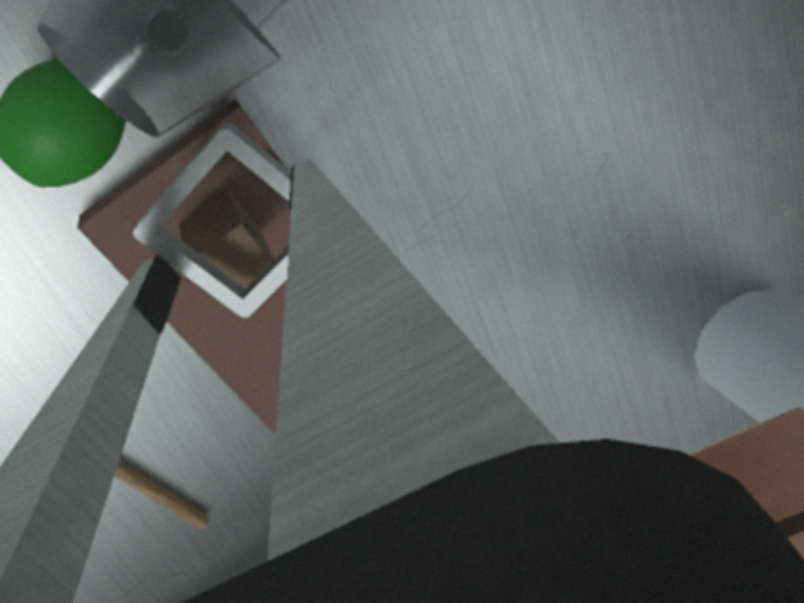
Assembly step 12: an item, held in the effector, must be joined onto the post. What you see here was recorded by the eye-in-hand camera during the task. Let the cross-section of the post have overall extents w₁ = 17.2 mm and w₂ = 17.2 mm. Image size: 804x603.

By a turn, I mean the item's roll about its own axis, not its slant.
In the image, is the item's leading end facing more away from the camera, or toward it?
Away
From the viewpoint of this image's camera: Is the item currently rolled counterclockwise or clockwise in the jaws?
Counterclockwise
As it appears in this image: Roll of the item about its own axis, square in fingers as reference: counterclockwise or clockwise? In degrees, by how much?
14.5° counterclockwise
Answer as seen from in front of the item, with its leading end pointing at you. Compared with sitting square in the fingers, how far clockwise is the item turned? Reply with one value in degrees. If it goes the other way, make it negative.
14.5
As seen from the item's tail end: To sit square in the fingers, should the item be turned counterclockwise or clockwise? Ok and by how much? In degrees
14.5° clockwise
